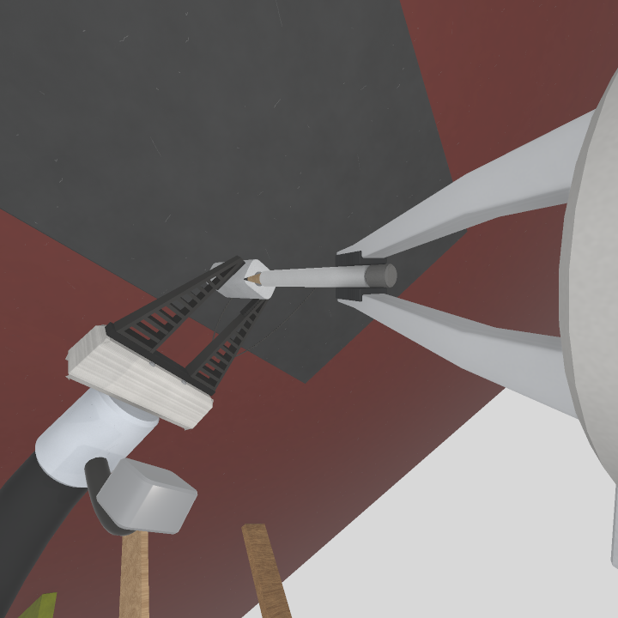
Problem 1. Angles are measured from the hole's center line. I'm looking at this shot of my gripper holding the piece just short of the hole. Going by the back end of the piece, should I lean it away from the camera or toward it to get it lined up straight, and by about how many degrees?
Away from the camera, 3°

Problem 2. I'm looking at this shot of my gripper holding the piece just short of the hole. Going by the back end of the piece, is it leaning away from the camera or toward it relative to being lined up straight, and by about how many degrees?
Toward the camera, 3°

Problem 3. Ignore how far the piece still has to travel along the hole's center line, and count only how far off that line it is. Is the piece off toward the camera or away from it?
toward

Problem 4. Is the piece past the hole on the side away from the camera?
No

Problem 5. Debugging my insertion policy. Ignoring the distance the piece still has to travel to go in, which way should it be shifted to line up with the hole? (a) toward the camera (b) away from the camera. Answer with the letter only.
b
